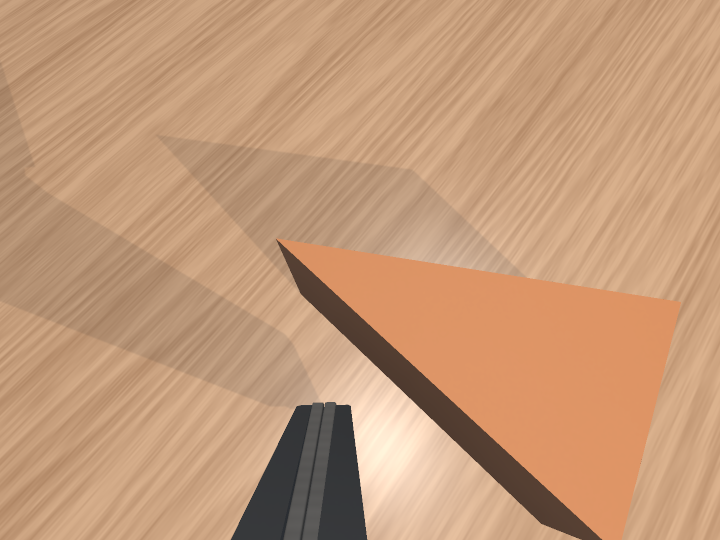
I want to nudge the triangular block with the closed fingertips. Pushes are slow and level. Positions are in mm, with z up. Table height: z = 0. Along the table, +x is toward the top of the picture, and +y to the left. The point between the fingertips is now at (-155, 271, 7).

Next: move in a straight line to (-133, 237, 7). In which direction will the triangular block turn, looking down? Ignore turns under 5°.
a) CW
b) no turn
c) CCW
a
